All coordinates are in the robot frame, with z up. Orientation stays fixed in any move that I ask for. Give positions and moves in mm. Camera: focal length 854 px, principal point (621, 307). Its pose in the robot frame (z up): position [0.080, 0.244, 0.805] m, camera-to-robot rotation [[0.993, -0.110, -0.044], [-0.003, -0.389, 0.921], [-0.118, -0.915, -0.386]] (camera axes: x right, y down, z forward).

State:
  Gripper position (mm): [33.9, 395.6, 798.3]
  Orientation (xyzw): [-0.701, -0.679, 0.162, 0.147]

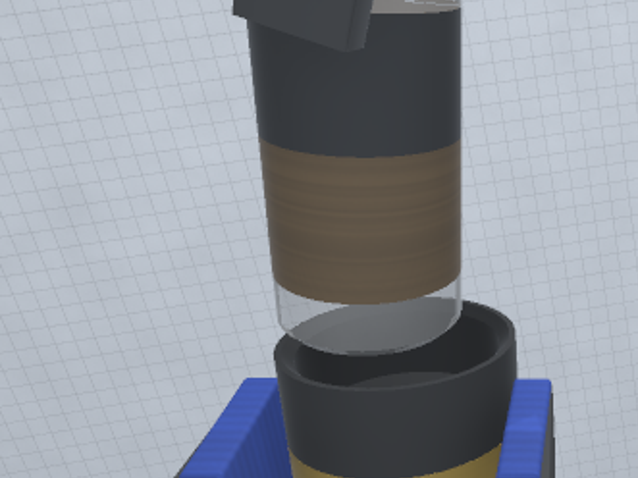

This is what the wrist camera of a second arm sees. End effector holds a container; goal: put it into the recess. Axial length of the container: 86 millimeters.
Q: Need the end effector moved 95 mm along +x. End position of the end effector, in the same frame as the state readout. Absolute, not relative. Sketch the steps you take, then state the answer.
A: Now at [33.9, 395.6, 798.3]
Move by [95.0, 0.0, 0.0]
x: 33.9 + 95.0 = 128.9
y: 395.6 + 0.0 = 395.6
z: 798.3 + 0.0 = 798.3
So: [128.9, 395.6, 798.3]
